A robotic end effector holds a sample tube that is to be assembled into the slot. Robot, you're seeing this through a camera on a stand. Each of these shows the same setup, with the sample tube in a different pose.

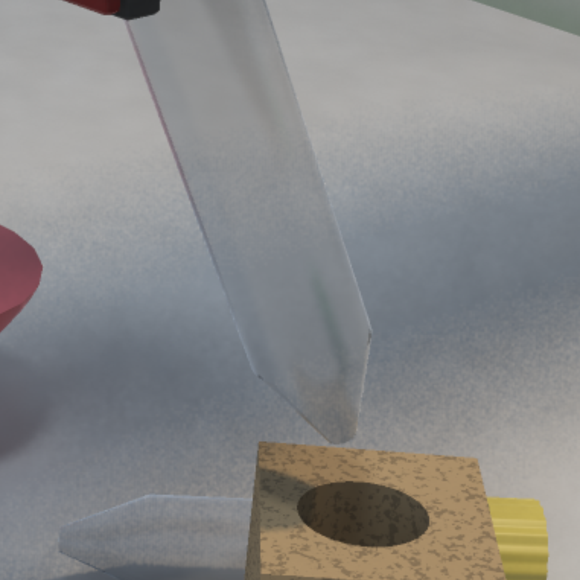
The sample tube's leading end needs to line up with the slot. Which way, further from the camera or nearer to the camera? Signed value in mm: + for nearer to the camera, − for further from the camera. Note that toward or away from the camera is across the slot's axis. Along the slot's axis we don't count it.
+2.7
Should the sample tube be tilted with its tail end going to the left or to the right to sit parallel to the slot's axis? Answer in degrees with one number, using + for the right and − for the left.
+21
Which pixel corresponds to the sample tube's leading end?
(341, 434)
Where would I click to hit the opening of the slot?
(363, 513)

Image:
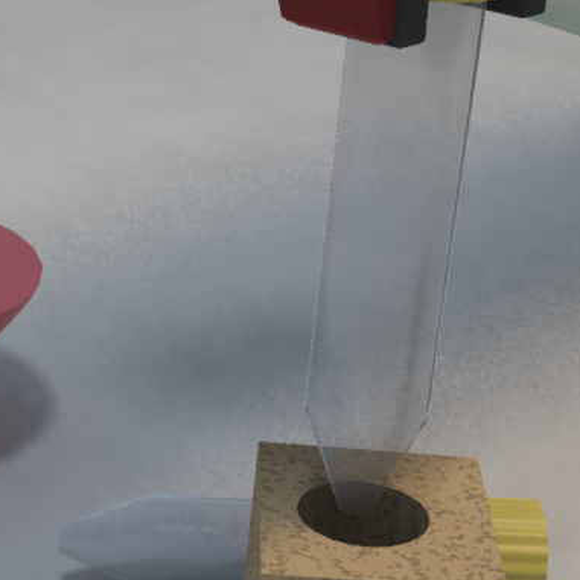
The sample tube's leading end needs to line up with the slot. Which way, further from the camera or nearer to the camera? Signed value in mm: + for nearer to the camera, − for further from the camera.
+1.0
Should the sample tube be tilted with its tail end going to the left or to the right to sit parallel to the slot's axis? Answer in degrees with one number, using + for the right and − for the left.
0
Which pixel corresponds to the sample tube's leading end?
(353, 508)
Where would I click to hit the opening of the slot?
(363, 513)

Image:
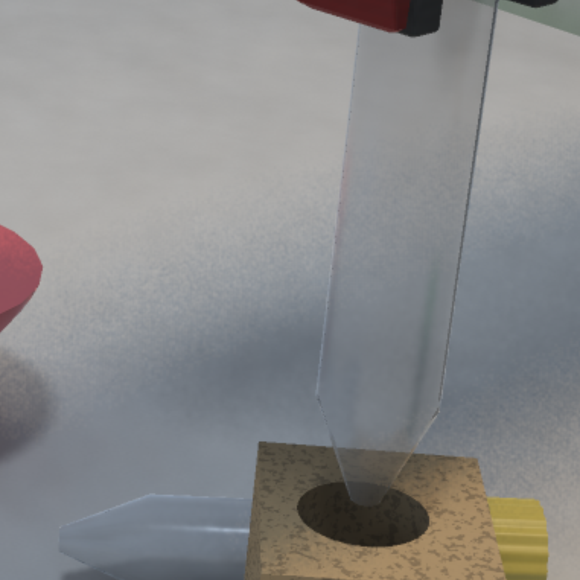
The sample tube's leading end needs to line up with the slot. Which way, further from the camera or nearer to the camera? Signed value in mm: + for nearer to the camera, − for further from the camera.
0.0
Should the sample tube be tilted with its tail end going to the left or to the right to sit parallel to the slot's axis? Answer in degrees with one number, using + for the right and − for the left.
0
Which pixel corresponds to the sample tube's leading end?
(365, 498)
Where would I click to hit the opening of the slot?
(363, 513)

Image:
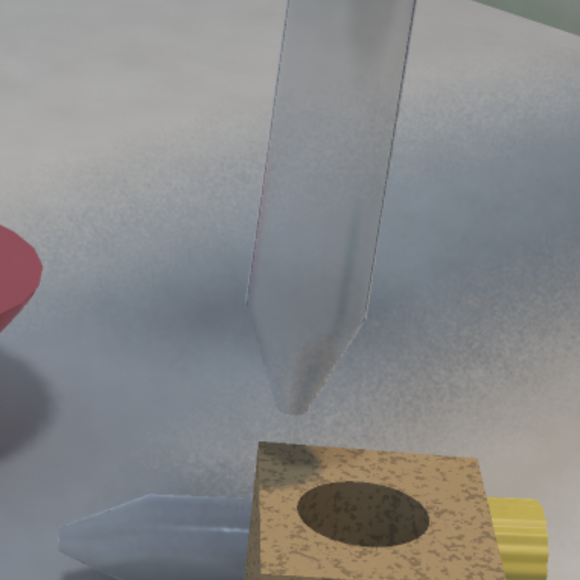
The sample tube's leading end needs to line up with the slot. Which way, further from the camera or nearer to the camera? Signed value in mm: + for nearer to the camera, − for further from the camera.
+10.9
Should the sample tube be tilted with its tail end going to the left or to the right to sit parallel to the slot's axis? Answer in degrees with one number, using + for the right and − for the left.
-2
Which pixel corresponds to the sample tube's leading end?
(291, 409)
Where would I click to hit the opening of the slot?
(363, 513)

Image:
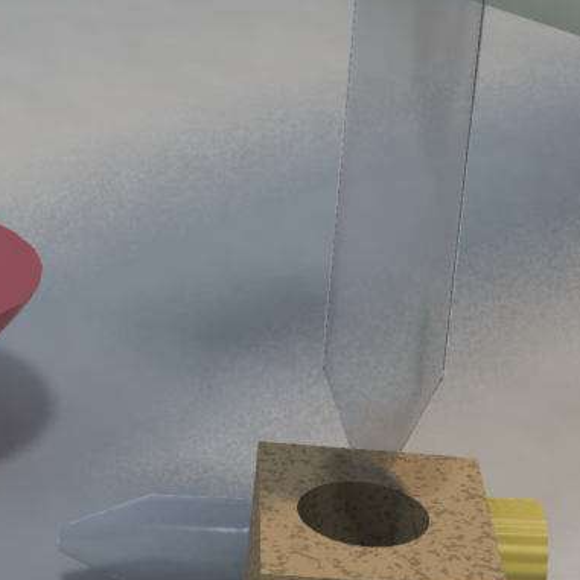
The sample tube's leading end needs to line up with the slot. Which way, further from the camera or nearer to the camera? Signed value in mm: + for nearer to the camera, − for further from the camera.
+4.6
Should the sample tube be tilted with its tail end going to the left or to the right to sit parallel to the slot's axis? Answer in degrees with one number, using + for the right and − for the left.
+2
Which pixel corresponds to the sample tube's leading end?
(372, 471)
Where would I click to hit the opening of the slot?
(363, 513)

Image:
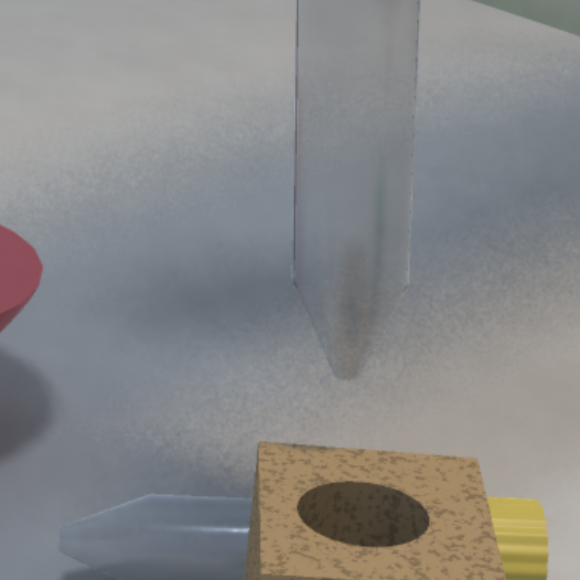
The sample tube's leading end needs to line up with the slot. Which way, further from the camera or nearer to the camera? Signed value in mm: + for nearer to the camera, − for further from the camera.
+27.6
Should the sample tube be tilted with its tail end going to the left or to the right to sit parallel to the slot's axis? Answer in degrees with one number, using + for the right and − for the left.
+5
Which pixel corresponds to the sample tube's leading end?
(347, 373)
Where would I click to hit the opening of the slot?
(363, 513)

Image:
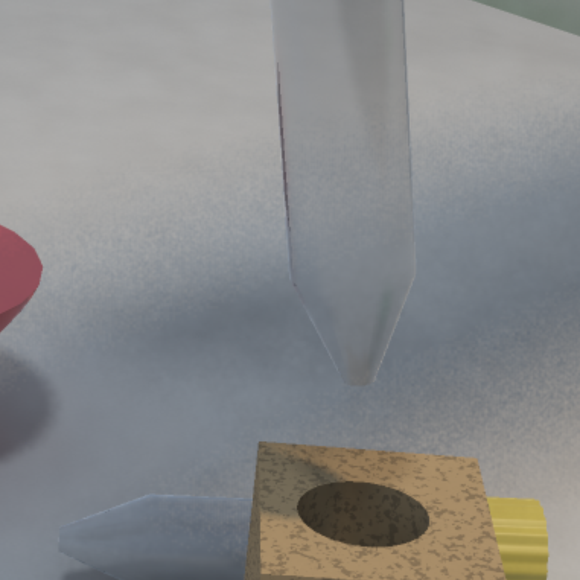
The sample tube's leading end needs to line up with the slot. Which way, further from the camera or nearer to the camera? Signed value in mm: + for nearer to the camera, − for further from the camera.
+2.3
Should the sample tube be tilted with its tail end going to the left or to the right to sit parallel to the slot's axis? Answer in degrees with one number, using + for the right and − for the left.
+10
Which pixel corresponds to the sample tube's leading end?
(359, 380)
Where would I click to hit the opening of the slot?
(363, 513)

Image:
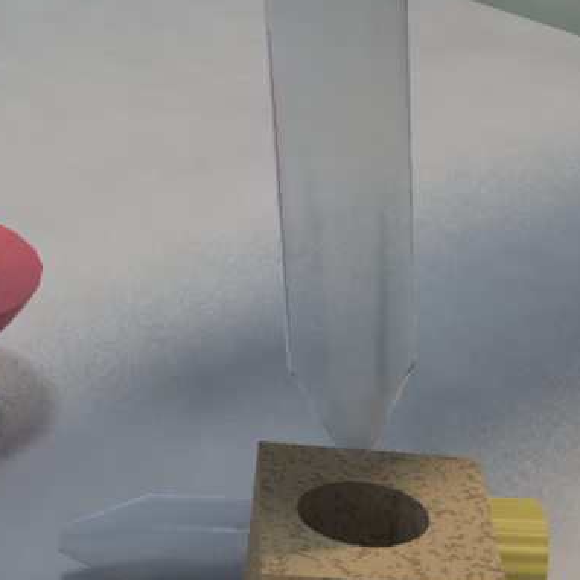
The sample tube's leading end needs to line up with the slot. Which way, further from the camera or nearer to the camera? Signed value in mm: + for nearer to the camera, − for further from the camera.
-1.8
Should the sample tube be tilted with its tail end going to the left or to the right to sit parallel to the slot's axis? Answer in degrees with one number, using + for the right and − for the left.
+8
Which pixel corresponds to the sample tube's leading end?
(355, 449)
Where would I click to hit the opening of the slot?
(363, 513)
